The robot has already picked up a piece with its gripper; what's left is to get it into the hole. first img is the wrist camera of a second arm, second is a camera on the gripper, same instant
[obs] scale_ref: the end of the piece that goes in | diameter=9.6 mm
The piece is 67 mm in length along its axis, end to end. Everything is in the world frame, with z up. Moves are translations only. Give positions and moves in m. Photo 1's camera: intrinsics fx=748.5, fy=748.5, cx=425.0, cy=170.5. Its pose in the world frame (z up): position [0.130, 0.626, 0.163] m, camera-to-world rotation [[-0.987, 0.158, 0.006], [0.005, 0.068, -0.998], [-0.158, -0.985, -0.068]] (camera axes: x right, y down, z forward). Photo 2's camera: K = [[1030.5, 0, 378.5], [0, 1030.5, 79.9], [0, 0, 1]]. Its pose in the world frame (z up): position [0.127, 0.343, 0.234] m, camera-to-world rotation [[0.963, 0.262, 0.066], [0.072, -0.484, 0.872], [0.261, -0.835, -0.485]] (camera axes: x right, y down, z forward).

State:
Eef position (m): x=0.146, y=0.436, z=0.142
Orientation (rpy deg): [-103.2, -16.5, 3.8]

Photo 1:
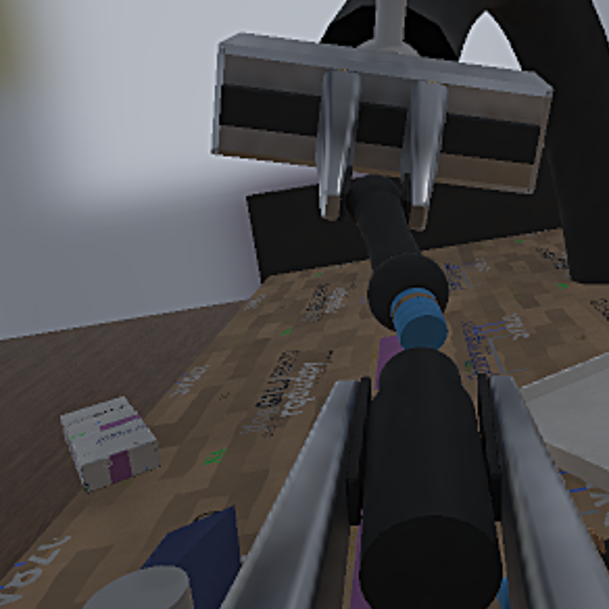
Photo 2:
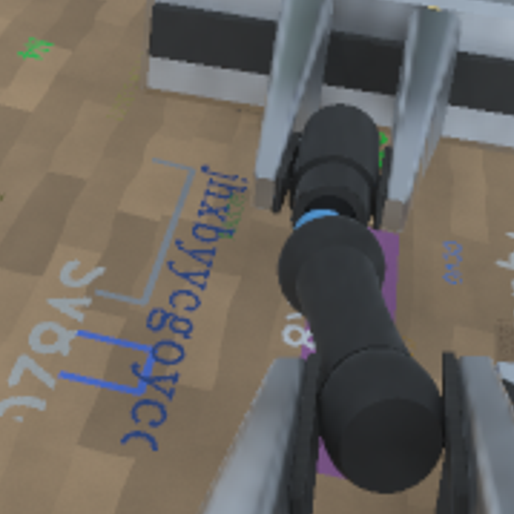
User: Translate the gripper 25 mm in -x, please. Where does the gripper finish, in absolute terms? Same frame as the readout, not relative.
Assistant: x=0.121, y=0.436, z=0.142
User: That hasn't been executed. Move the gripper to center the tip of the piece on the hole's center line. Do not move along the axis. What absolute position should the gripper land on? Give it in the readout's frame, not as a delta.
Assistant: x=0.148, y=0.435, z=0.140
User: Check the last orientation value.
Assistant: [-103.2, -16.5, 3.8]
